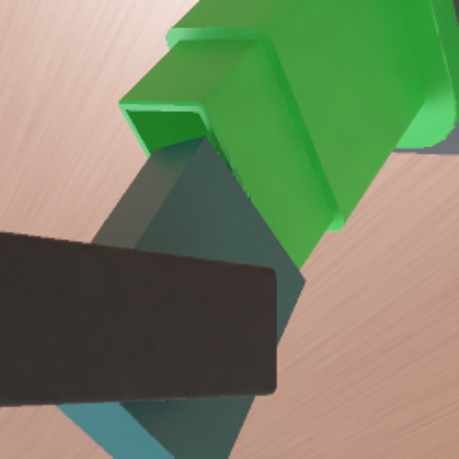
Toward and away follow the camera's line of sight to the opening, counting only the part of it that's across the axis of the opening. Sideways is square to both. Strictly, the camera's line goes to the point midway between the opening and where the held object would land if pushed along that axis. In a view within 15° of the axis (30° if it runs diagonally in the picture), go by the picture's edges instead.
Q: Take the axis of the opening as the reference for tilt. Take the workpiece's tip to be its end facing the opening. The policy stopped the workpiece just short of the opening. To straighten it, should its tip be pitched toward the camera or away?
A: Its tip should be pitched toward the camera.
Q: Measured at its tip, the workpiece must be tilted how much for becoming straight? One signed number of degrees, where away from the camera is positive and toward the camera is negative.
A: -8°
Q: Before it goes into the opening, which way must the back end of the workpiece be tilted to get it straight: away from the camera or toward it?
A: The back end must be tilted 8° away from the camera.
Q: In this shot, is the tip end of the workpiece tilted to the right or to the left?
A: It's tilted to the left.
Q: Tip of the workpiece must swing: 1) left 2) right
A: 2
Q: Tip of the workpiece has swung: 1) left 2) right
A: 1
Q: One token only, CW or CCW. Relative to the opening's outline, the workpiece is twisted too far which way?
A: CCW
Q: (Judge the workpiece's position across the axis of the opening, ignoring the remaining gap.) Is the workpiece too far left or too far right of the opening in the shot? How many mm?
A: Right, 4.4 mm
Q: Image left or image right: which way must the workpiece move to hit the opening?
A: Image left
